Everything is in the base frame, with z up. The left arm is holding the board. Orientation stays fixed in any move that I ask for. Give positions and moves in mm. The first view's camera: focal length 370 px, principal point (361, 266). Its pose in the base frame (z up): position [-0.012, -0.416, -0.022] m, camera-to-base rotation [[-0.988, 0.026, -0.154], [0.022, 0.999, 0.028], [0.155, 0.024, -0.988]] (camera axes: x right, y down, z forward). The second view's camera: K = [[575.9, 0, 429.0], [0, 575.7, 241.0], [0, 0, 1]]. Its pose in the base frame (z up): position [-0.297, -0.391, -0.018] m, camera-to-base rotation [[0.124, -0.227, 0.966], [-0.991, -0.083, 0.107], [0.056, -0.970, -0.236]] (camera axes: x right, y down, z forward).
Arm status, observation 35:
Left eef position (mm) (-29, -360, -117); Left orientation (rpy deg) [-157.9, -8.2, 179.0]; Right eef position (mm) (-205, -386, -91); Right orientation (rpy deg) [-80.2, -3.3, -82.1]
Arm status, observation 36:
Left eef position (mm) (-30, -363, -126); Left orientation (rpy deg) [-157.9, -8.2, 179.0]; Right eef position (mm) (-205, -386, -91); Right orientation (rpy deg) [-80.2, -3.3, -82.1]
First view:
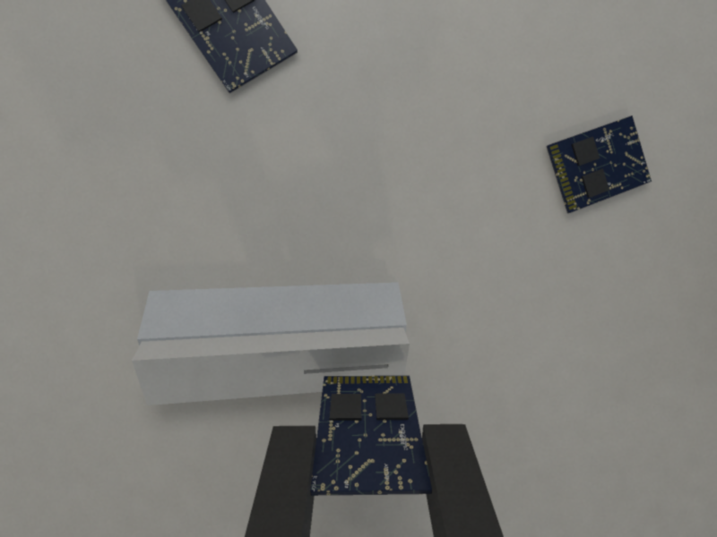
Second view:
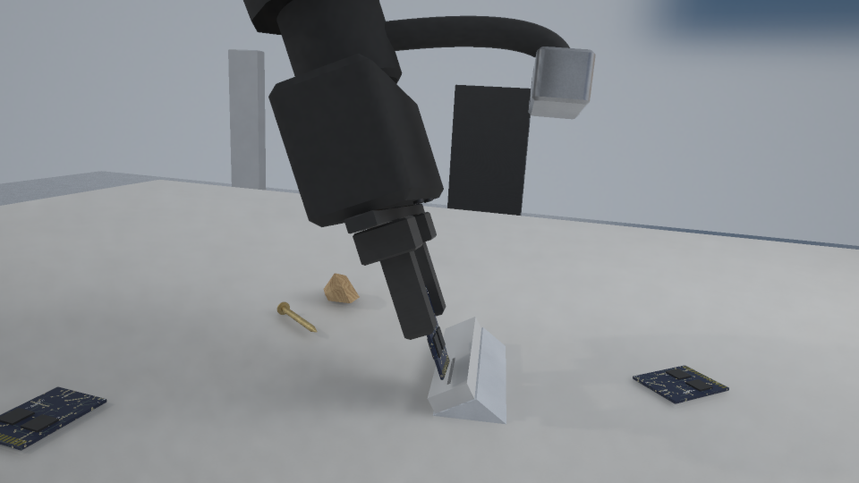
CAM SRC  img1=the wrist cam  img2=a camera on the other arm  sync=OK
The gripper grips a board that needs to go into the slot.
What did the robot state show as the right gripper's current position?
(-205, -386, -91)

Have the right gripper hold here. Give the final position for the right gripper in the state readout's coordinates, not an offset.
(-205, -386, -91)
